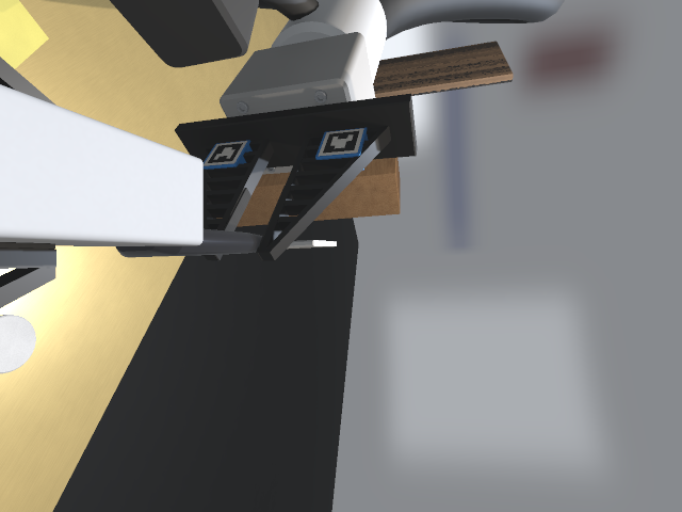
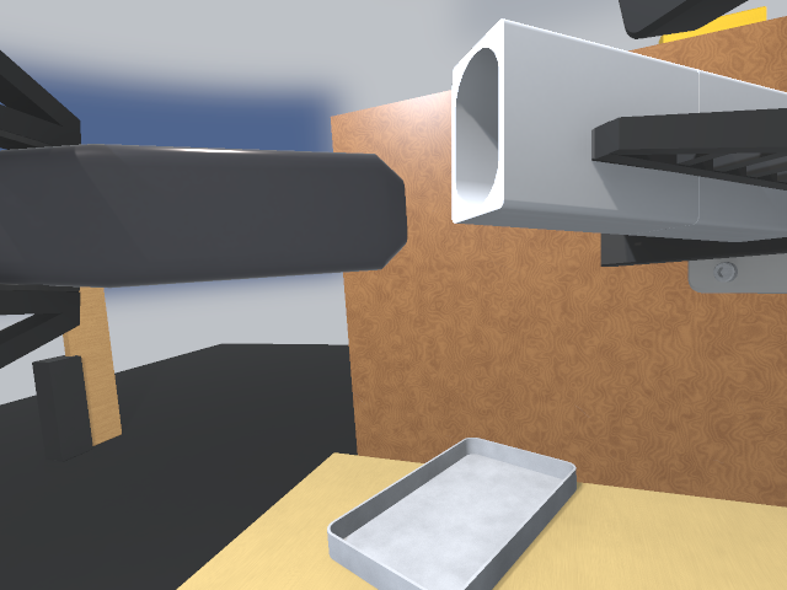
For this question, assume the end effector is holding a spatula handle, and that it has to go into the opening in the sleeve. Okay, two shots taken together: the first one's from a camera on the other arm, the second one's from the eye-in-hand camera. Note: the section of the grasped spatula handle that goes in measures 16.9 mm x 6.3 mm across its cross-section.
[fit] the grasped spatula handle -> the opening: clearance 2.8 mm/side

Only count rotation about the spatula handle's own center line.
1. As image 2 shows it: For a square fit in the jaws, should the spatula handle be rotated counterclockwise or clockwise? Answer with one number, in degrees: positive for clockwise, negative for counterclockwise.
-2
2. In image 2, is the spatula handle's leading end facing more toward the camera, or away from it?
Away
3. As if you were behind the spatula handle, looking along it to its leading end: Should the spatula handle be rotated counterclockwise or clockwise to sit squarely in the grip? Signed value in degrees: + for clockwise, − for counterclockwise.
-2
